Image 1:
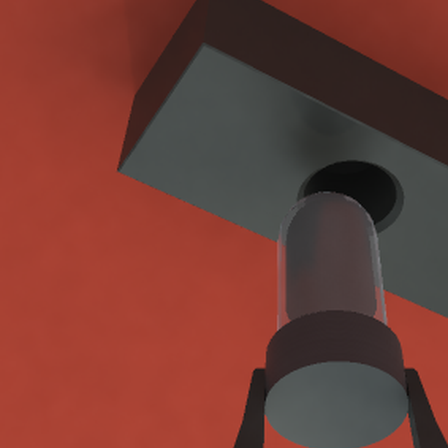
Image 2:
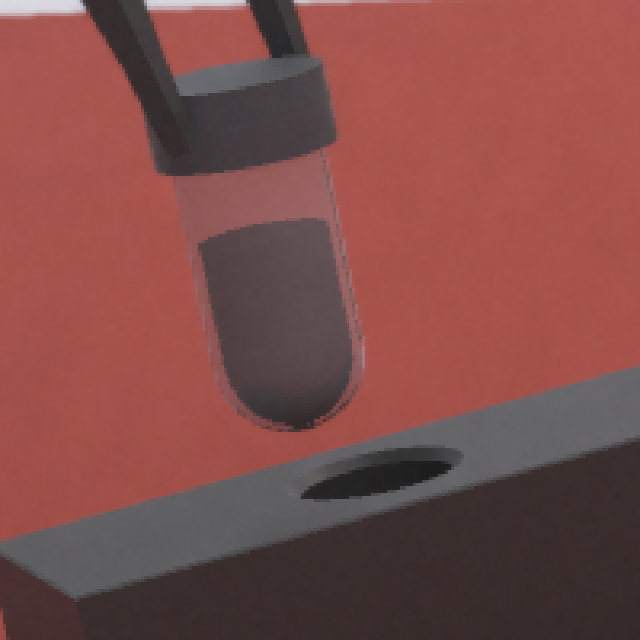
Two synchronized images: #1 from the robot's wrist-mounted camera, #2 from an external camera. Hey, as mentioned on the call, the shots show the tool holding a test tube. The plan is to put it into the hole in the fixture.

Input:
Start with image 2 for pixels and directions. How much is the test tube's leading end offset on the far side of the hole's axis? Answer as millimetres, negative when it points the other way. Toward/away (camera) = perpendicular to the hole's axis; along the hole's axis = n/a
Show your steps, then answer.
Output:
Image 2: tip at (303, 427), hole at (375, 472)
Image 1: tip at (325, 208), hole at (350, 201)
Let g be the gap along the axis, d the offset away from image 2's camera, and s the offset to the right in image 2
s ≈ -8.7 mm
In image 2 it looks 8.4 mm out along the axis: 0.97 g + 0.24 d = 8.4
In image 1 it looks -5.6 mm across the axis (right is positive): 0.83 d + 0.56 s = -5.6
Solving: g = 8.9 mm, d = -0.9 mm
Answer: -0.9
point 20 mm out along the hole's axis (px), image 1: (355, 263)
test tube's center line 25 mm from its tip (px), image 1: (330, 293)
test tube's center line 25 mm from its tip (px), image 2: (268, 259)
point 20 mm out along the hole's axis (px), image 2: (348, 339)
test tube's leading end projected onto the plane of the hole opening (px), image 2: (315, 486)
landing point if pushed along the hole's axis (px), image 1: (324, 181)

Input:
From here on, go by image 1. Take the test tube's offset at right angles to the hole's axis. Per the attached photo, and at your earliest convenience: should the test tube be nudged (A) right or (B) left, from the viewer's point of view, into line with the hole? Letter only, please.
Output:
A

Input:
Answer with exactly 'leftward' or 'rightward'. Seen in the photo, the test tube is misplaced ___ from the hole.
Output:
leftward

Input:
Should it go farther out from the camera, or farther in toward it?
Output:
Farther out from the camera, 6.6 mm.

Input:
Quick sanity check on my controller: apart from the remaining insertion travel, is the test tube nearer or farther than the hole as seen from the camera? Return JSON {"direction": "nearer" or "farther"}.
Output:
{"direction": "nearer"}
